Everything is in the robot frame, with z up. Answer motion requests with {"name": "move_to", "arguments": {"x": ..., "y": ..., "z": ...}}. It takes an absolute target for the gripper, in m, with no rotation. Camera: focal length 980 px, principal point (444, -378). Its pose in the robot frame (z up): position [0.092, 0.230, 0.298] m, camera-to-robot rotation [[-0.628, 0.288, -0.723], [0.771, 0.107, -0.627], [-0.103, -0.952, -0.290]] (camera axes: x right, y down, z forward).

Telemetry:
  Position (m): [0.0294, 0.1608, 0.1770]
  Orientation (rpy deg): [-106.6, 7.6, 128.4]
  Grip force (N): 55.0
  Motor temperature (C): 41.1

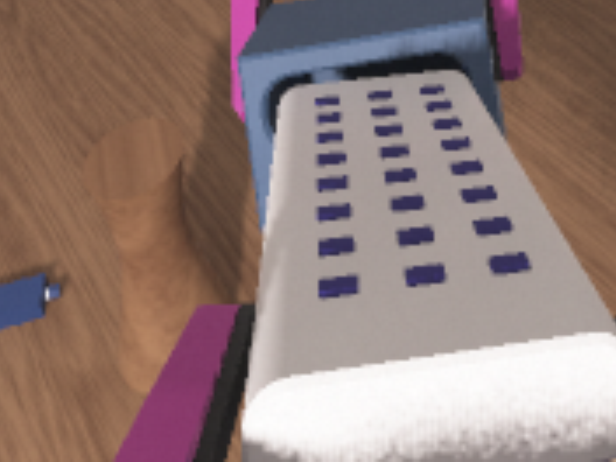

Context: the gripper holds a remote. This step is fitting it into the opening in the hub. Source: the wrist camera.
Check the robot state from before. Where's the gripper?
[0.0294, 0.1608, 0.1770]
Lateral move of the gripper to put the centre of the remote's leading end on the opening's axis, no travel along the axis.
{"name": "move_to", "arguments": {"x": 0.0311, "y": 0.1589, "z": 0.1769}}
